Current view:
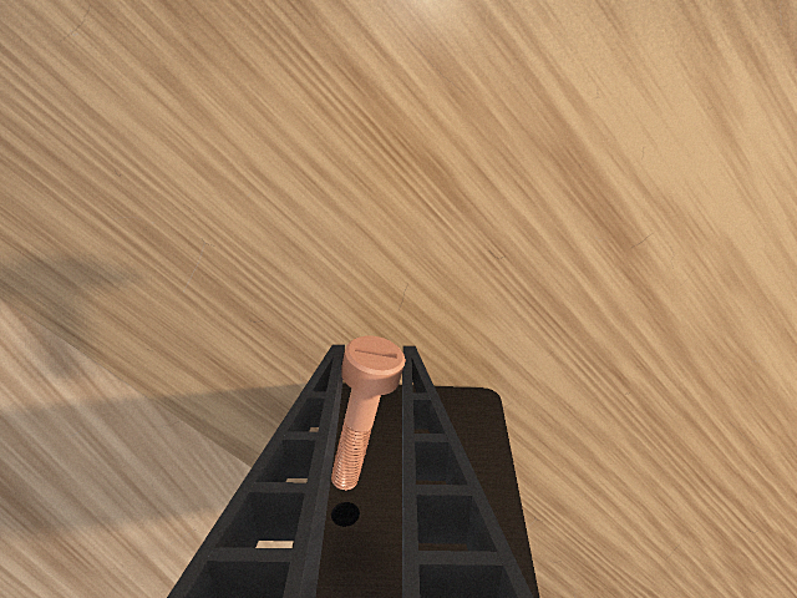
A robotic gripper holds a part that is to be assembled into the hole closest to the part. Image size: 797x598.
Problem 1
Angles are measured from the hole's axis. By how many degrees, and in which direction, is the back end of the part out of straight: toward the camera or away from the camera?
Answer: 2°, toward the camera
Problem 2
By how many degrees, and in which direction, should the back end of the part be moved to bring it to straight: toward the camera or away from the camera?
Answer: 2°, away from the camera
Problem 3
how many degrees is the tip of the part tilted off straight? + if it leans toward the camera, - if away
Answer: -2°
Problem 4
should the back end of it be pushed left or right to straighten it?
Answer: left
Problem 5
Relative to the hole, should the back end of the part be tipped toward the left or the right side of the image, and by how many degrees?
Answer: Toward the left side, 12 degrees
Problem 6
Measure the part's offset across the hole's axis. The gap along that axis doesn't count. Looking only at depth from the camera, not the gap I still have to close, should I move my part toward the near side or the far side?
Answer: Toward the near side.
